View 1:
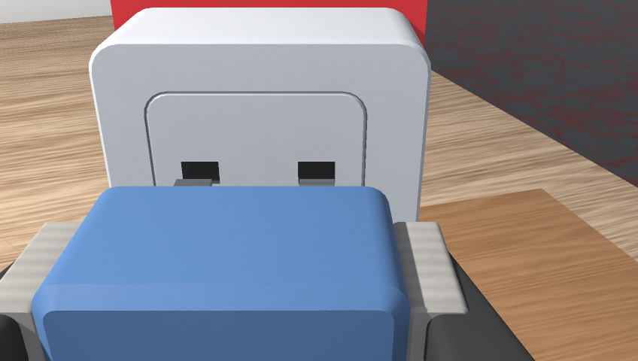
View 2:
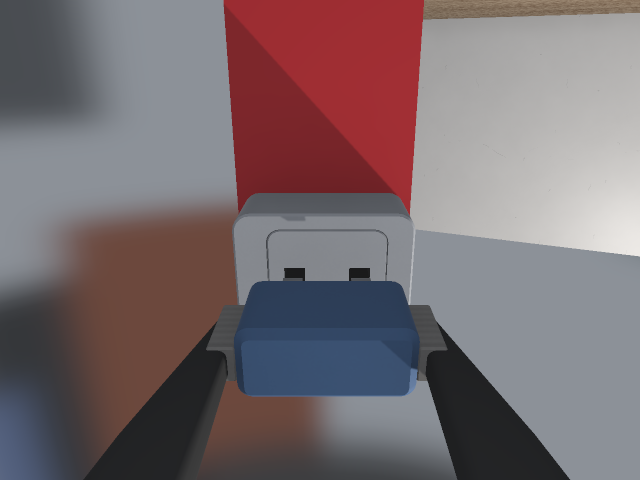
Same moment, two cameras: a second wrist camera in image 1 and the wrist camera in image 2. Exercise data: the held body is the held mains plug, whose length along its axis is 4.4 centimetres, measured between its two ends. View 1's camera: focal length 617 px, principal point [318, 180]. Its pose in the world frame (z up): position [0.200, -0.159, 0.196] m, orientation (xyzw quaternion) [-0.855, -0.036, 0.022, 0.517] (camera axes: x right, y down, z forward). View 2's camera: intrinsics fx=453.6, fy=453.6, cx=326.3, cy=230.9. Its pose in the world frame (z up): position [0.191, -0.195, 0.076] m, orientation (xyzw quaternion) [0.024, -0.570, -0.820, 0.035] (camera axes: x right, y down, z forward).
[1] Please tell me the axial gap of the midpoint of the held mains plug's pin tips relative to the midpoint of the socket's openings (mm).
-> 6 mm
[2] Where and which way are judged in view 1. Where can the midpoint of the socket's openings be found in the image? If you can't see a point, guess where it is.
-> [258, 173]
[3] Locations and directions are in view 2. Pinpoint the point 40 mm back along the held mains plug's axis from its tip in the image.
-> [326, 357]
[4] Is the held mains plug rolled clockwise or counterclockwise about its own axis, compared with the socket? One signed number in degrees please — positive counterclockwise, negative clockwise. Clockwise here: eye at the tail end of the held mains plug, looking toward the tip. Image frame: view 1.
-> 0.0
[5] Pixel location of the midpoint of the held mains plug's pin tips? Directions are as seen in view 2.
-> [326, 282]
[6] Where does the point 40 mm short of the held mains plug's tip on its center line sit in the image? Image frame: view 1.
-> [227, 338]
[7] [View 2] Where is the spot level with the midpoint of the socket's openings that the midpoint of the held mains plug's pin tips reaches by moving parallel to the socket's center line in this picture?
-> [326, 274]
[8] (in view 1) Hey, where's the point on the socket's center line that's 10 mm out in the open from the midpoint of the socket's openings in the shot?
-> [253, 198]
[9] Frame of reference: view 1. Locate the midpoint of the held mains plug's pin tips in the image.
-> [256, 187]
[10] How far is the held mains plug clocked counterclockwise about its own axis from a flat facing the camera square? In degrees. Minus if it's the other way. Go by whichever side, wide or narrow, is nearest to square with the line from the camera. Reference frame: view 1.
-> +12.2
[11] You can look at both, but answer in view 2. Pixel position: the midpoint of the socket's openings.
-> [327, 274]
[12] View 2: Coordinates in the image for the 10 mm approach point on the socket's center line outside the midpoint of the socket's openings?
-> [327, 288]
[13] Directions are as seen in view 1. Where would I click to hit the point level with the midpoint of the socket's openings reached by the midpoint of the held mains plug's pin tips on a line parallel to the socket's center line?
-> [259, 172]
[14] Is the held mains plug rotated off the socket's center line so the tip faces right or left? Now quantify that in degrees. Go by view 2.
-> 0.0°
